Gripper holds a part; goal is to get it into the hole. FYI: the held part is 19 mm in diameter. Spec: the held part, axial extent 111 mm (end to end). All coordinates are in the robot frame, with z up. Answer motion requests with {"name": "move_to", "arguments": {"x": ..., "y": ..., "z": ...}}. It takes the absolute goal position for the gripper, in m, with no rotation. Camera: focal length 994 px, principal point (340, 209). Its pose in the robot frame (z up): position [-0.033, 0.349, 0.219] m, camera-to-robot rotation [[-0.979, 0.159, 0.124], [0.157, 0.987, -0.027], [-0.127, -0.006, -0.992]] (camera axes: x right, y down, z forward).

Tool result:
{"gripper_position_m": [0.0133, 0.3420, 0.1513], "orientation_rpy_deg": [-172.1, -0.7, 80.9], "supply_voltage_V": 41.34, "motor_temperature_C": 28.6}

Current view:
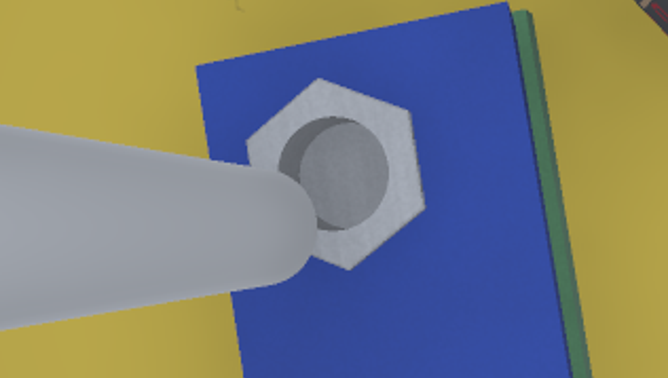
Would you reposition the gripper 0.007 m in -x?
{"name": "move_to", "arguments": {"x": 0.0063, "y": 0.3420, "z": 0.1513}}
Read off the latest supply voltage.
41.34 V
